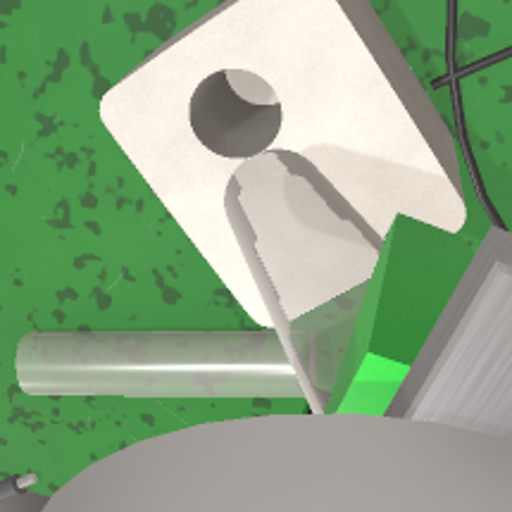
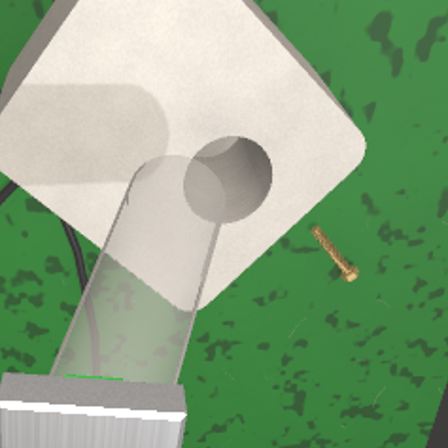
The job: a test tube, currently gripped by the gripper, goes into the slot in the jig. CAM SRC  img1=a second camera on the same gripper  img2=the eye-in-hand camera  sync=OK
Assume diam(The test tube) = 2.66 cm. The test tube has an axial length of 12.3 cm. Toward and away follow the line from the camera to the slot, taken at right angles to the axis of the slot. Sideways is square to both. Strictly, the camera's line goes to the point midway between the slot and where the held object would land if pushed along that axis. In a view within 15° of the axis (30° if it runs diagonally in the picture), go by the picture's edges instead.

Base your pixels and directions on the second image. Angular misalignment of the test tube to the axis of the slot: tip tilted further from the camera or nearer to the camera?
Nearer

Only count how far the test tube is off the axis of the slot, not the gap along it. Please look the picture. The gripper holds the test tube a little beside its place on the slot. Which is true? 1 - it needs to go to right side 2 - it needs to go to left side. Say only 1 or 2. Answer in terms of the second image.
1

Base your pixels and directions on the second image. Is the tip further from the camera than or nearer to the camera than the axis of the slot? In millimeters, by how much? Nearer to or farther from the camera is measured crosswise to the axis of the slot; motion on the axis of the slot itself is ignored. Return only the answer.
14 mm nearer
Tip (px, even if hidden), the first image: (274, 198)
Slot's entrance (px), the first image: (234, 114)
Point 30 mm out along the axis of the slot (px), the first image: (214, 148)
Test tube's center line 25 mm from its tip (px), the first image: (293, 227)
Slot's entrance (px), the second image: (227, 181)
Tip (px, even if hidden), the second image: (176, 198)
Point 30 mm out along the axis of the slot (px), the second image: (241, 226)
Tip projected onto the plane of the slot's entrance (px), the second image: (169, 155)
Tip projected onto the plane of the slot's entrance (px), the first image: (288, 158)

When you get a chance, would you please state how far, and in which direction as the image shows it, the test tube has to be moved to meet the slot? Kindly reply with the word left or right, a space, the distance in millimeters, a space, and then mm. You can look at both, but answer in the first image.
left 19 mm

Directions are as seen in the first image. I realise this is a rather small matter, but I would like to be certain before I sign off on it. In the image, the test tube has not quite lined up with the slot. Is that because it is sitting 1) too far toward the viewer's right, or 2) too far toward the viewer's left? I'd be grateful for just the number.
1

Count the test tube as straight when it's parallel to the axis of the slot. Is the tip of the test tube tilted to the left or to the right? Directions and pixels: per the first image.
The tip is tilted to the left.

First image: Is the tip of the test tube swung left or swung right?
It's swung left.

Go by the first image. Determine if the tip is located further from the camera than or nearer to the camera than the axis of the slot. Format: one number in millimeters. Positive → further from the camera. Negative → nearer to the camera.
5

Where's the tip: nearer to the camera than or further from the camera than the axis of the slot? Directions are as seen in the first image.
Further
